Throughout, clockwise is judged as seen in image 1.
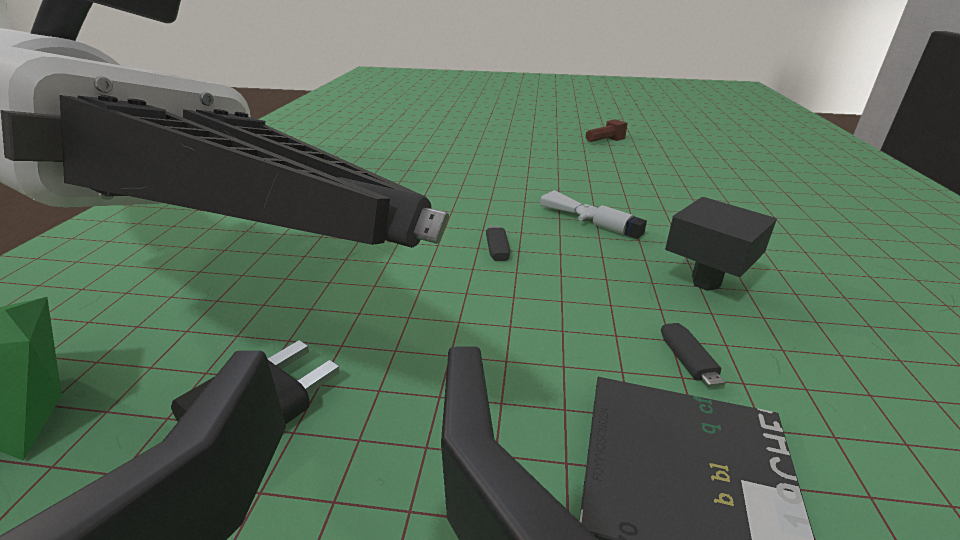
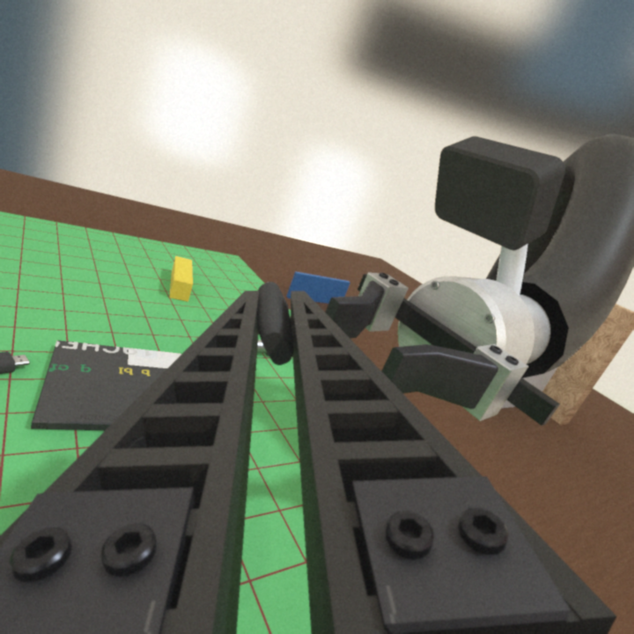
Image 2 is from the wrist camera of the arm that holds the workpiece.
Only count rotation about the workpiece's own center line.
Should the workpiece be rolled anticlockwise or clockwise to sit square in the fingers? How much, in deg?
Anticlockwise, 26°
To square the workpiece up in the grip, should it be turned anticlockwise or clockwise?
Anticlockwise
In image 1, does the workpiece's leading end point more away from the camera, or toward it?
Toward
